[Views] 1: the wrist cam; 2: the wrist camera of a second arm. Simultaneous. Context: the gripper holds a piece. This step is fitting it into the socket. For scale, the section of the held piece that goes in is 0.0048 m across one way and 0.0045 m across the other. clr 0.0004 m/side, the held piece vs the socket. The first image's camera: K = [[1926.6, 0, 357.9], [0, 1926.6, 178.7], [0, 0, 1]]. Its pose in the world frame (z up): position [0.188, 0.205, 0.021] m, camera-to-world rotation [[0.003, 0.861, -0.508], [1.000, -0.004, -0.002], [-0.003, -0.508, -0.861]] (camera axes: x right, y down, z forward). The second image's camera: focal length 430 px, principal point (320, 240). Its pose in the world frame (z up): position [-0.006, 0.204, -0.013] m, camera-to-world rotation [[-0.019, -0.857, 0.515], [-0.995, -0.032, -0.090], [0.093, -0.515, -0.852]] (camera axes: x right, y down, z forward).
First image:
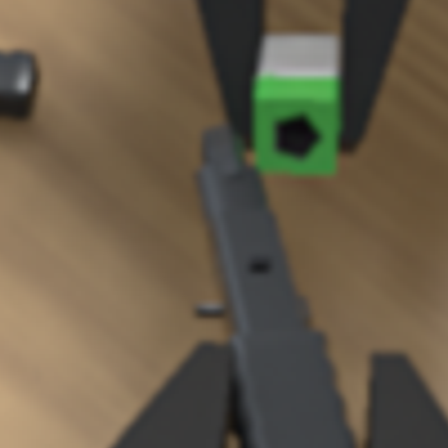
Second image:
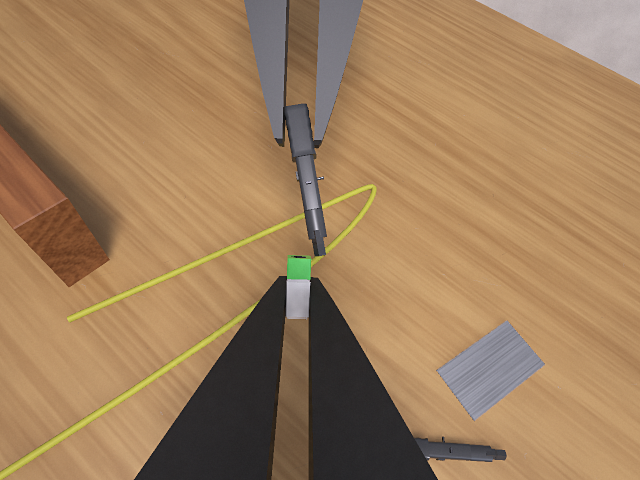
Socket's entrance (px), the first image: (295, 136)
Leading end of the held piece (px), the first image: (218, 140)
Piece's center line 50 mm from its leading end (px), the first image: (292, 440)
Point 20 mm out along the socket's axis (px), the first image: (289, 206)
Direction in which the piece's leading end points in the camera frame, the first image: [-0.19, -0.55, 0.81]
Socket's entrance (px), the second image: (299, 257)
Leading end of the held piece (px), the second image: (320, 255)
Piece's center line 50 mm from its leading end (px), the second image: (300, 133)
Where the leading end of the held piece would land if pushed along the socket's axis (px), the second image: (320, 257)
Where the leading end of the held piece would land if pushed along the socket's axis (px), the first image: (219, 137)

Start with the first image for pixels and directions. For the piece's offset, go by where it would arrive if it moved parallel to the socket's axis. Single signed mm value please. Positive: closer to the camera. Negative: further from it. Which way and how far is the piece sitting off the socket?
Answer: -1.4

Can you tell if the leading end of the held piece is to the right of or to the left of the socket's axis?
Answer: Left

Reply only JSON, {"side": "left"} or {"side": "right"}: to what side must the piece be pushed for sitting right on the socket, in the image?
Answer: {"side": "right"}

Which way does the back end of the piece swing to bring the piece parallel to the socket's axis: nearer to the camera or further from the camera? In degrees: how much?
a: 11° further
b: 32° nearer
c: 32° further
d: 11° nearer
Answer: d

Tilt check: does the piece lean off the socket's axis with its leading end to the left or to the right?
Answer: Left

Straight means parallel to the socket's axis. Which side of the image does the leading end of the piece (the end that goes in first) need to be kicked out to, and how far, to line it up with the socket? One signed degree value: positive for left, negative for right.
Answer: -13°

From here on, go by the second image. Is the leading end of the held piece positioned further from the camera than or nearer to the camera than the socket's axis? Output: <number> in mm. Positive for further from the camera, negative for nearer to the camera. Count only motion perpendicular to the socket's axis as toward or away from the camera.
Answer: 0.7

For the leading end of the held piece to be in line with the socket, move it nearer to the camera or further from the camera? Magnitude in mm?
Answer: Nearer, 0.7 mm

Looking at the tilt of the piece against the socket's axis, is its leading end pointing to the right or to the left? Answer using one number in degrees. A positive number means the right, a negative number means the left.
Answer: 12
